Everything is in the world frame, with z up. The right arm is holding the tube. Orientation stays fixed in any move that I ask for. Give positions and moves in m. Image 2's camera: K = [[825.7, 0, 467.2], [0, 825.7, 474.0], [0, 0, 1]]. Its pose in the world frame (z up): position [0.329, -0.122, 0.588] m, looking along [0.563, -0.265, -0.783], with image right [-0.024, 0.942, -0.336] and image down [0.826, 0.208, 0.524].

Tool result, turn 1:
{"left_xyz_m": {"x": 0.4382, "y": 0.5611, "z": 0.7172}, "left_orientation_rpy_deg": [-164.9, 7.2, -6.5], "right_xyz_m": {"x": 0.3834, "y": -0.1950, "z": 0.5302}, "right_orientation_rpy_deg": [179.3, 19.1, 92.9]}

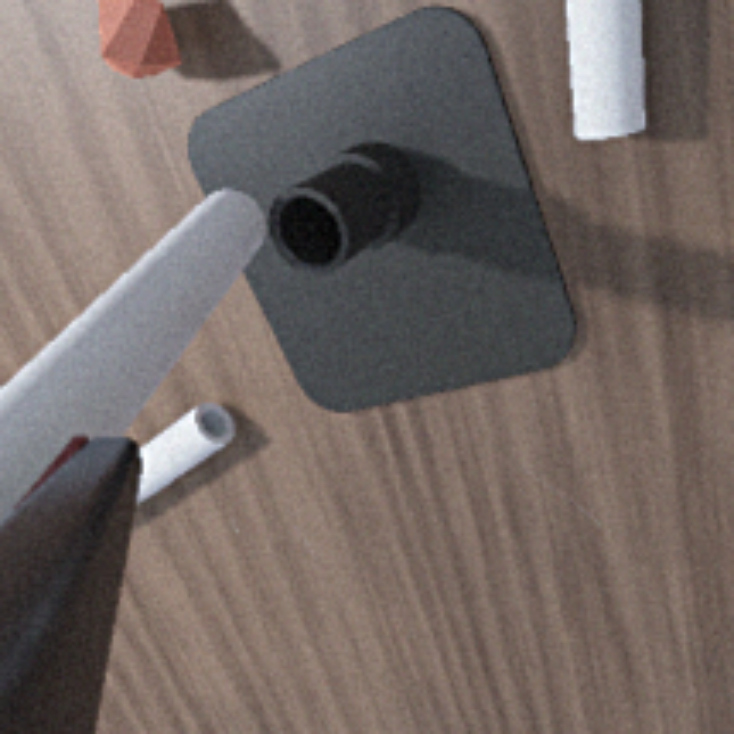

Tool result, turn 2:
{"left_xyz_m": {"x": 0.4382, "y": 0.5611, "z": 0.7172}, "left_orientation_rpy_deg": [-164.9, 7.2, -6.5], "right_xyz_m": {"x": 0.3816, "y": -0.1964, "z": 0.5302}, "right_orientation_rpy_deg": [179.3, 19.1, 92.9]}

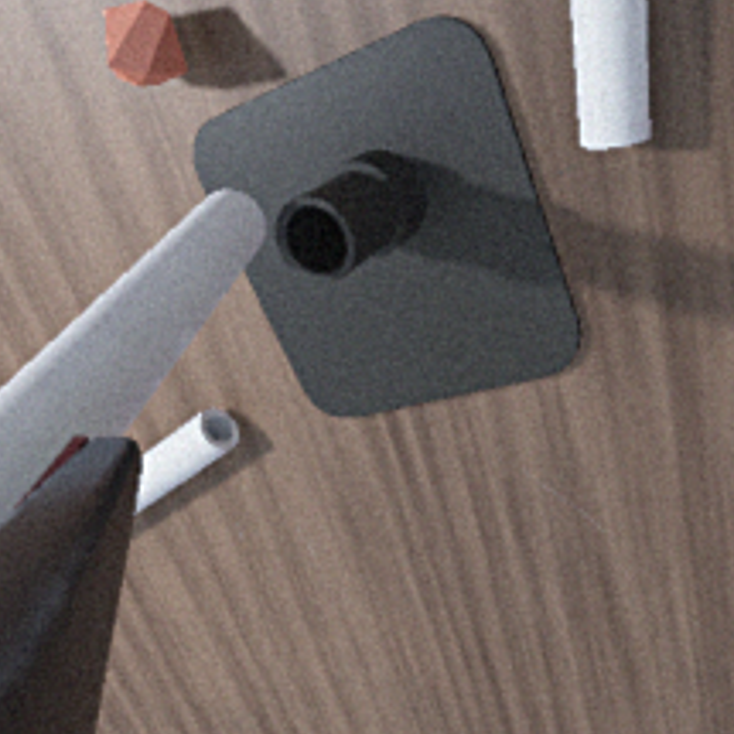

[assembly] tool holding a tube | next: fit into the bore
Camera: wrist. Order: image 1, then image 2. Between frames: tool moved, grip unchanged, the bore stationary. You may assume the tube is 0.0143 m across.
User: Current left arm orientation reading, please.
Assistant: [-164.9, 7.2, -6.5]

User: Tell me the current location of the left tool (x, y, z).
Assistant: {"x": 0.4382, "y": 0.5611, "z": 0.7172}
